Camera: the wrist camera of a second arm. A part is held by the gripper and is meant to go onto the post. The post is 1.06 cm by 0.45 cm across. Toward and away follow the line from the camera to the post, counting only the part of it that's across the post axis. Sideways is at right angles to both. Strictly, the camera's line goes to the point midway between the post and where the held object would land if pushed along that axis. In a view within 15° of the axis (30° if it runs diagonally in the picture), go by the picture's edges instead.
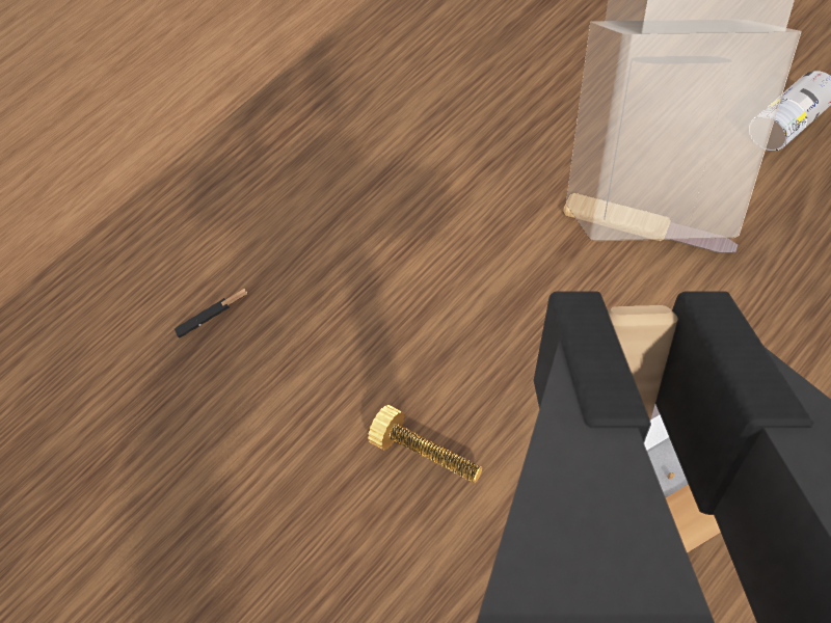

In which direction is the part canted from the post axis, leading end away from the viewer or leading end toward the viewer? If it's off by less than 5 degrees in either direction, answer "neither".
neither
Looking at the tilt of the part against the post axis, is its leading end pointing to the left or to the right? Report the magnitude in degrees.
0 degrees
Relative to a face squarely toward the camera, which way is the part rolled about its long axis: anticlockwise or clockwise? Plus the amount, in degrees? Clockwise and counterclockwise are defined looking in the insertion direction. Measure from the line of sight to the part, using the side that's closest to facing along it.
25 degrees anticlockwise
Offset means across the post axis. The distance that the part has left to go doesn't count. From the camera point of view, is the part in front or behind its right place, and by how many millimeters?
Behind, 4 mm
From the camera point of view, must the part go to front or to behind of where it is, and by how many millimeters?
To front, 4 mm
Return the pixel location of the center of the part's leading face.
(646, 220)
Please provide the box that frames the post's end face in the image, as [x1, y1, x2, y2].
[610, 305, 670, 314]
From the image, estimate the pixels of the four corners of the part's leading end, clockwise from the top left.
(564, 204), (695, 201), (741, 238), (590, 242)
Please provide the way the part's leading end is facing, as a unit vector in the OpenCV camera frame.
[0.01, 0.85, 0.52]
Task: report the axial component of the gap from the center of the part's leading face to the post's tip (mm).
12
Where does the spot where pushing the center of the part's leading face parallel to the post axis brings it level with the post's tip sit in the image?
(631, 294)
